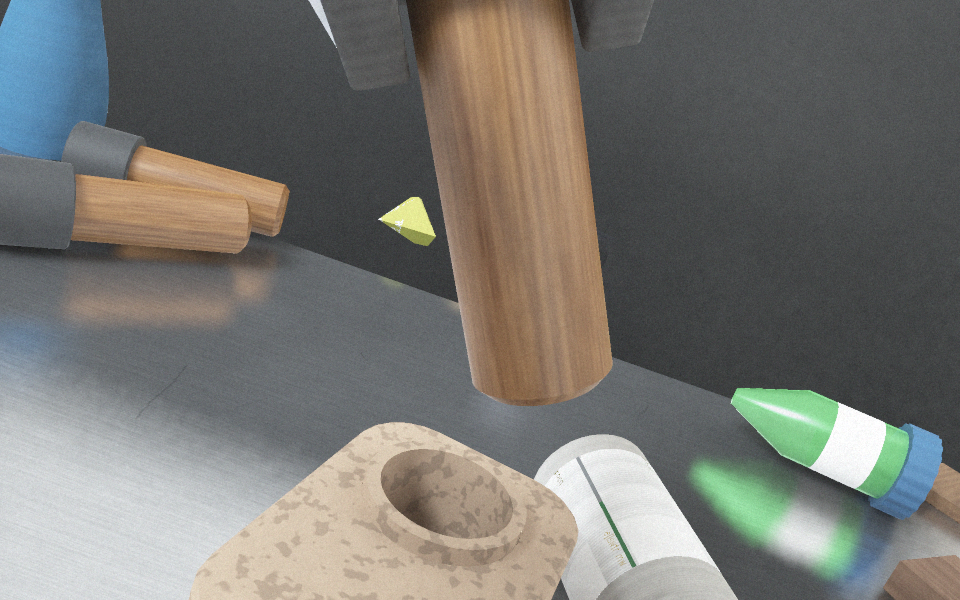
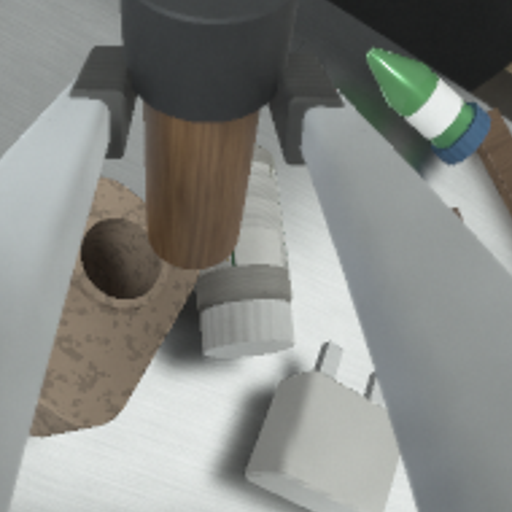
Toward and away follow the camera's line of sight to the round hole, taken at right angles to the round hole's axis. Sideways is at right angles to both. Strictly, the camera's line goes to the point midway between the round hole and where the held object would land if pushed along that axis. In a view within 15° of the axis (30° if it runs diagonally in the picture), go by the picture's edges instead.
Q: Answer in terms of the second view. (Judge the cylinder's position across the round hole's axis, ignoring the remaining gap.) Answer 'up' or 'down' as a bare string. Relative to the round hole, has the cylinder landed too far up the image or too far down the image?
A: down
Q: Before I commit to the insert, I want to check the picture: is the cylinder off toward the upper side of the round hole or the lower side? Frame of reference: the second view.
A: It's off toward the lower side in the picture.
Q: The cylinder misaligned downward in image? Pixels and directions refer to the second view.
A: Yes
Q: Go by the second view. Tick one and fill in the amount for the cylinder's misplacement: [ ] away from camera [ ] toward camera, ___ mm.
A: Away from camera, 6.4 mm
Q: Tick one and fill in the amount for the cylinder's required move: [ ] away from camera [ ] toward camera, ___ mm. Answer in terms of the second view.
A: Toward camera, 6.4 mm
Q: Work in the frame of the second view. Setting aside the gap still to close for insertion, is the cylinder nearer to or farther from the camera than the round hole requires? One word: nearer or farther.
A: farther
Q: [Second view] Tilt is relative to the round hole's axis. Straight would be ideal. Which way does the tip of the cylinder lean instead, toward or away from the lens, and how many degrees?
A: Away from the lens, 14°
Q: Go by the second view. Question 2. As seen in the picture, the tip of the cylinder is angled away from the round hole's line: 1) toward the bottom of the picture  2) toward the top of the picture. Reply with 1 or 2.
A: 1
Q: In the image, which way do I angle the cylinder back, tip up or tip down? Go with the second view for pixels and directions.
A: Tip up
